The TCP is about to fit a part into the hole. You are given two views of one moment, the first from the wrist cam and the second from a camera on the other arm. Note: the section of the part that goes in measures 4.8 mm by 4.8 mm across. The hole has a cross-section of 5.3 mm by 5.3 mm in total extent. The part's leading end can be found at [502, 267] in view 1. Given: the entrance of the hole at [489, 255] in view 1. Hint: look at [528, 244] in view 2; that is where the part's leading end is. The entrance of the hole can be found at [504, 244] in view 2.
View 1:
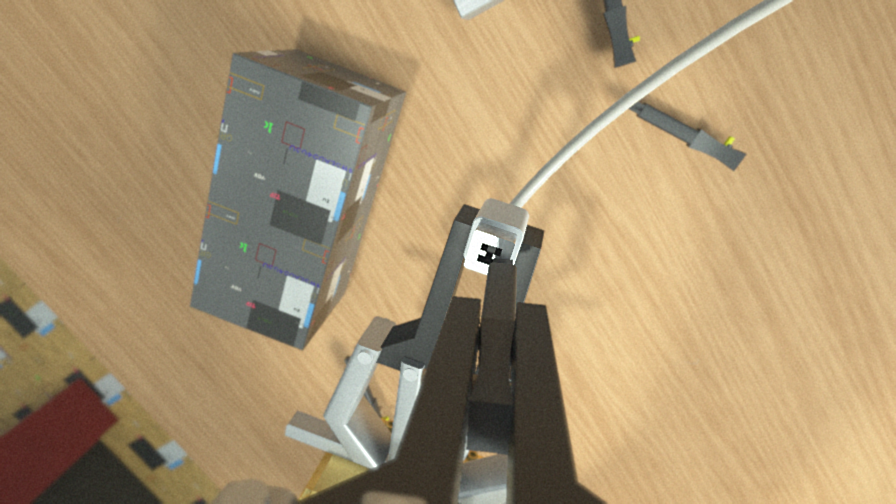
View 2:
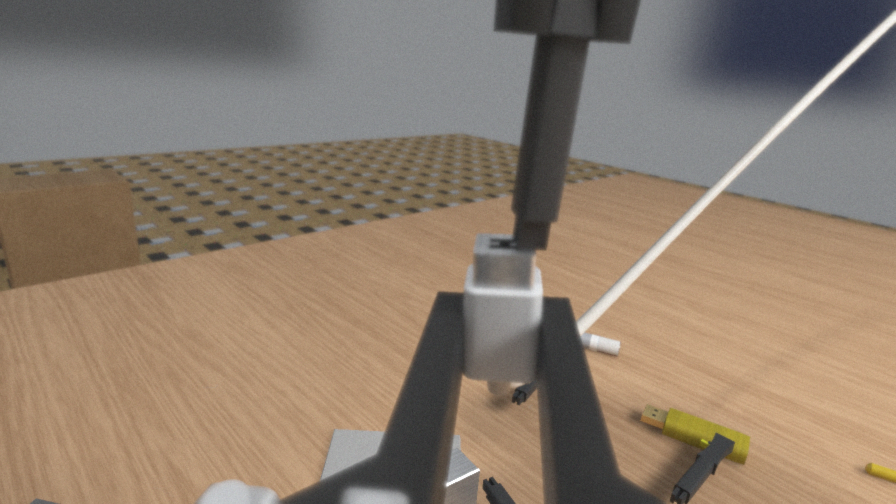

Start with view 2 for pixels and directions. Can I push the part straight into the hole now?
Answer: Not yet. Tilt the part's rear end 5.4° to the left, pivoting on its leading end. Twist it 12.7° clockwise, as seen from its rear end. Shift the part 4.1 mm to the left and 1.6 mm further from the camera. Then push it straight in.
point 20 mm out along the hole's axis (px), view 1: [475, 289]
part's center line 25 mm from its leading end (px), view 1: [498, 318]
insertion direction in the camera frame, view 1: [0.22, -0.36, 0.91]
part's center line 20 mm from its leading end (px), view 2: [548, 126]
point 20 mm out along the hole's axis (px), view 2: [509, 127]
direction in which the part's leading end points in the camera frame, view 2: [-0.10, 0.93, 0.37]
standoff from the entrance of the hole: 0.7 mm
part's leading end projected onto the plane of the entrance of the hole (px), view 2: [528, 248]
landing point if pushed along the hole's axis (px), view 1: [502, 266]
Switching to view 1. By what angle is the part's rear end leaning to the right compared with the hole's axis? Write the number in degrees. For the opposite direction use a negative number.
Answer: 5.4
